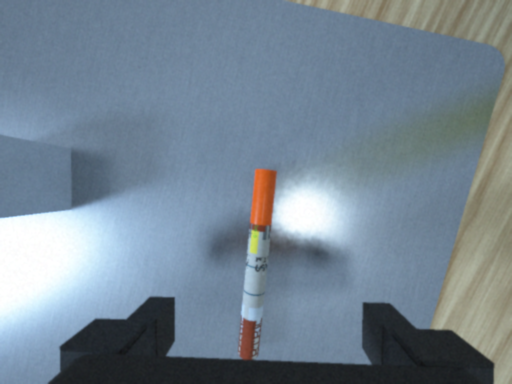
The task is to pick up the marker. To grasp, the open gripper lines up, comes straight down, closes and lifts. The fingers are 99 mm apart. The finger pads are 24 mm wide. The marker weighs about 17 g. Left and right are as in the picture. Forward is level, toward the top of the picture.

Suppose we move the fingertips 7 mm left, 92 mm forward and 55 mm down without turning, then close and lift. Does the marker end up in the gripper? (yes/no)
yes

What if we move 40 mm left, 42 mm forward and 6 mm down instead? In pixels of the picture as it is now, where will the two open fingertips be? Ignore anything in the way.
[110, 238] and [284, 241]

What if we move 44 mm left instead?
[95, 316] and [276, 322]

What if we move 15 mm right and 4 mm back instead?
[202, 326] and [391, 332]

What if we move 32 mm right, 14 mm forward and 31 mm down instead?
[240, 272] and [391, 275]

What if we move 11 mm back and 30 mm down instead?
[193, 308] and [342, 313]
